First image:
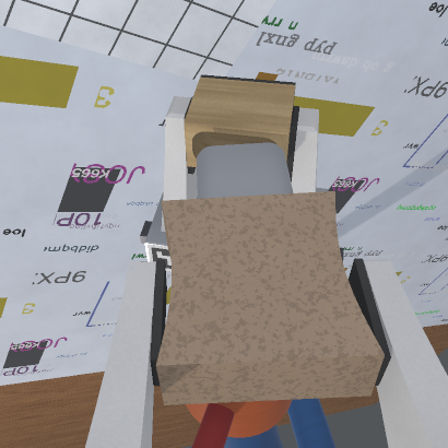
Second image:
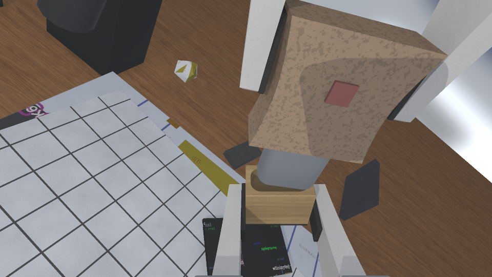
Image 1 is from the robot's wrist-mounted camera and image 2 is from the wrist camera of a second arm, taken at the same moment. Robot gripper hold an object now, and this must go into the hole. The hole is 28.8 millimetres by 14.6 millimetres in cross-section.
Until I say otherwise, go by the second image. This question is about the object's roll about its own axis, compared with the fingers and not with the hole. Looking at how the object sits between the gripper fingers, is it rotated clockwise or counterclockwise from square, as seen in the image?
Counterclockwise

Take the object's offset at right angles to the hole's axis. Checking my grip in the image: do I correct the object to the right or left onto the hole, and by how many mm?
Left, 2 mm

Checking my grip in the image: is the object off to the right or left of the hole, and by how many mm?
Right, 2 mm

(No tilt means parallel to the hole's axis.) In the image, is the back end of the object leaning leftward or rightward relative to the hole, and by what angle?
Rightward, 13°

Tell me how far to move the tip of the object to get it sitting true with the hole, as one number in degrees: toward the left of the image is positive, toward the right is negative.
-13°

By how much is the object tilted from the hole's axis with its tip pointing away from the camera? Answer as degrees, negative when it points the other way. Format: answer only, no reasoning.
-4

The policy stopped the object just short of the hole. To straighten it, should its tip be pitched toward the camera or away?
Its tip should be pitched away from the camera.
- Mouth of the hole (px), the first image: x=235, y=151
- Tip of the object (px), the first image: x=240, y=159
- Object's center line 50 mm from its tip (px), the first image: x=256, y=290
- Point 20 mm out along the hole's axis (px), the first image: x=224, y=195
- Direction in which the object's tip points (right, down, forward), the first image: [-0.02, -0.66, 0.75]
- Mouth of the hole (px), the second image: x=279, y=179
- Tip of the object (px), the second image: x=284, y=176
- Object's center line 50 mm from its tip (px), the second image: x=328, y=90
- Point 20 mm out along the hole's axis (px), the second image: x=282, y=151
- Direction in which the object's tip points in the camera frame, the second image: [-0.23, 0.72, 0.66]
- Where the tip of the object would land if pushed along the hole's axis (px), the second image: x=283, y=180
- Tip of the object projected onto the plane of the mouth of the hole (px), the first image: x=241, y=153
